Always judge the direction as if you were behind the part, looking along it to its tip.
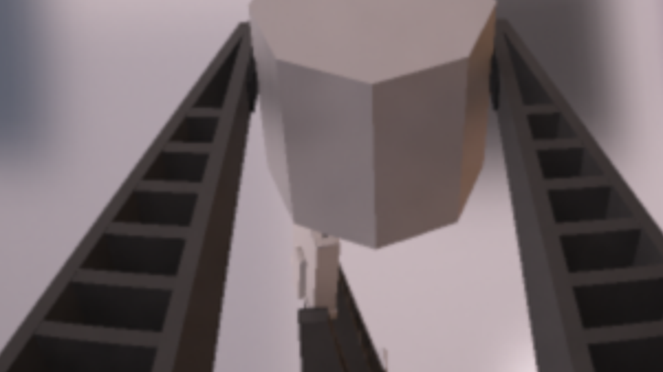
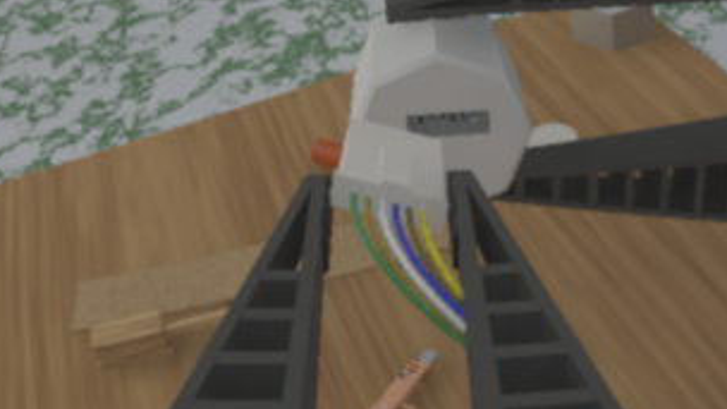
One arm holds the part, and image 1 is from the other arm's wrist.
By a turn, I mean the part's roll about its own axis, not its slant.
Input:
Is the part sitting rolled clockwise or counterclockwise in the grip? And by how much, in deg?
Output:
17° clockwise
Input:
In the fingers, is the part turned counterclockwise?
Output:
no
